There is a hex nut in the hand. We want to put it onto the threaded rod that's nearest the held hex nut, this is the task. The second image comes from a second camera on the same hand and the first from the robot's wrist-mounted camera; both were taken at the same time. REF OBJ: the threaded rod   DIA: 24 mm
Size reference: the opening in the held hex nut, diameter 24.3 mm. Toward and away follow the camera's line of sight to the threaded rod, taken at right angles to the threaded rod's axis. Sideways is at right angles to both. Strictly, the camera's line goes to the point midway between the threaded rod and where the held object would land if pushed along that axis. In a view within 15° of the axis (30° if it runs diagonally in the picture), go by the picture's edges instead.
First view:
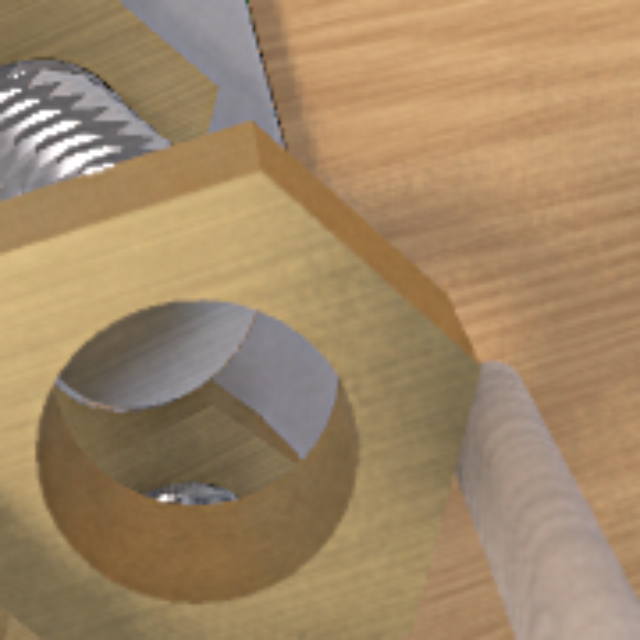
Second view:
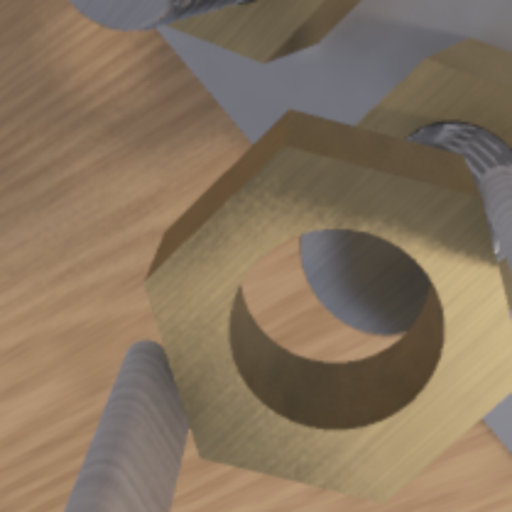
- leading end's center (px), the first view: (196, 371)
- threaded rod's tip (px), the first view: (152, 299)
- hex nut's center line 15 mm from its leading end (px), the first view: (197, 431)
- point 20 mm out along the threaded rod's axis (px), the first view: (247, 399)
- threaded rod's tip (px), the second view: (372, 259)
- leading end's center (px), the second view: (335, 273)
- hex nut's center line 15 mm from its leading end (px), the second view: (336, 315)
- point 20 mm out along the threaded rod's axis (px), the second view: (306, 309)
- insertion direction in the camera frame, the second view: [0.42, -0.28, 0.86]
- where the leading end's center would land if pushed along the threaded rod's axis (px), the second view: (372, 247)
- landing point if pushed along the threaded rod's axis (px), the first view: (145, 316)
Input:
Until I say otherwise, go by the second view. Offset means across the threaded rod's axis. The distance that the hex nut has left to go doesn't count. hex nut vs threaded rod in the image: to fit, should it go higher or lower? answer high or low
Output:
low
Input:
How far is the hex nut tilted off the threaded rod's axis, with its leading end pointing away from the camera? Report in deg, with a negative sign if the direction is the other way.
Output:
21
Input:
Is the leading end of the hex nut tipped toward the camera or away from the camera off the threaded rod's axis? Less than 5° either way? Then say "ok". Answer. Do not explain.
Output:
away
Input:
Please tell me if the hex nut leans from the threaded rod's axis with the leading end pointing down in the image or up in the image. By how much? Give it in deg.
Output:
15° up
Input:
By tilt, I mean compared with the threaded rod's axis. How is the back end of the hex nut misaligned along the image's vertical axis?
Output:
Tilted down
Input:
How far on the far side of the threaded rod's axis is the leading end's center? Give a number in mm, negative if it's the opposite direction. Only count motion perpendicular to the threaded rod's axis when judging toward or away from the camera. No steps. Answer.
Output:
-1
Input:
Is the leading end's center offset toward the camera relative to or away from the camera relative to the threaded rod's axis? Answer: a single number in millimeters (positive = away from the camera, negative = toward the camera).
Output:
-1
